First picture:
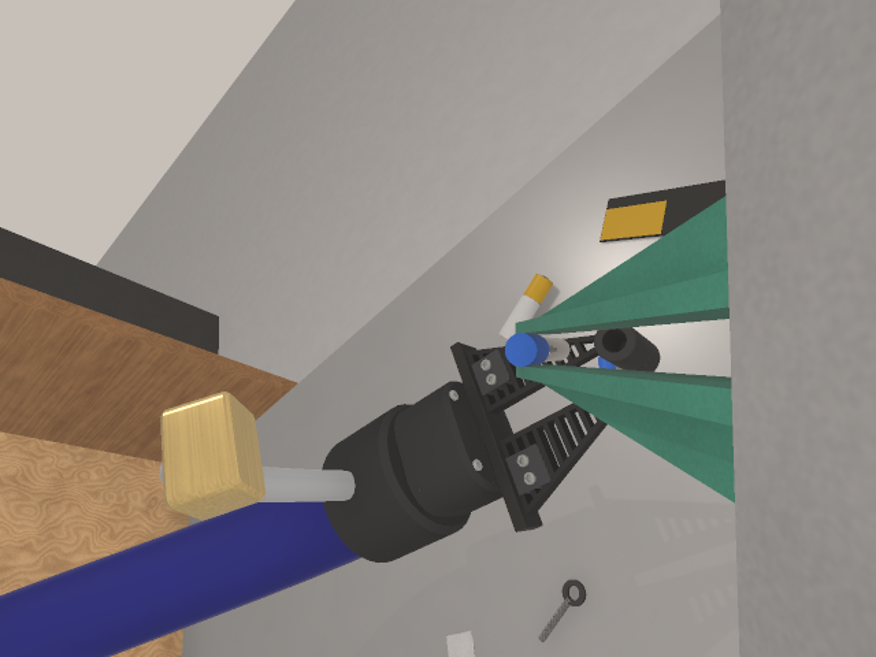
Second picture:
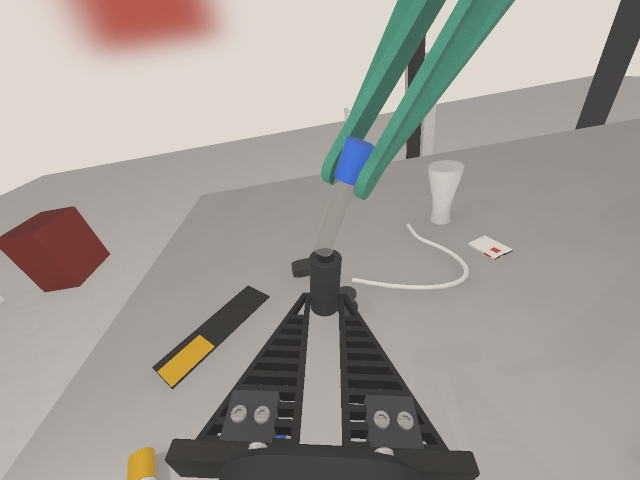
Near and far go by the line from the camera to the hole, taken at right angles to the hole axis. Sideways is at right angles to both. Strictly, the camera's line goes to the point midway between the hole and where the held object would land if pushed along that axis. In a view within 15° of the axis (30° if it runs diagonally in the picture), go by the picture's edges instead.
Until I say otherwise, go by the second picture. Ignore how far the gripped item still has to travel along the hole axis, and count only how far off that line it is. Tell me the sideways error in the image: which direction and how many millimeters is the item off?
Left, 1.6 mm
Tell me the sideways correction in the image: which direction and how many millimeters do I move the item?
Right, 1.6 mm
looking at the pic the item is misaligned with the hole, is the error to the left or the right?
to the left
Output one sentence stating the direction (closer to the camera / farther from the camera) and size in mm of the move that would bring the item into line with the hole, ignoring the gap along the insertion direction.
Move it 16.0 mm farther from the camera.
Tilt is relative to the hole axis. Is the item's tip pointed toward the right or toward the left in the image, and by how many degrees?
Toward the left, 15°
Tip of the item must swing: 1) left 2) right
2
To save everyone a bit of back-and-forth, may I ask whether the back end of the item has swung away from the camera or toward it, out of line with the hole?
Away
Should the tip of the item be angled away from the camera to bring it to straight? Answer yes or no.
yes
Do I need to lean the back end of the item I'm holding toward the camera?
Yes.
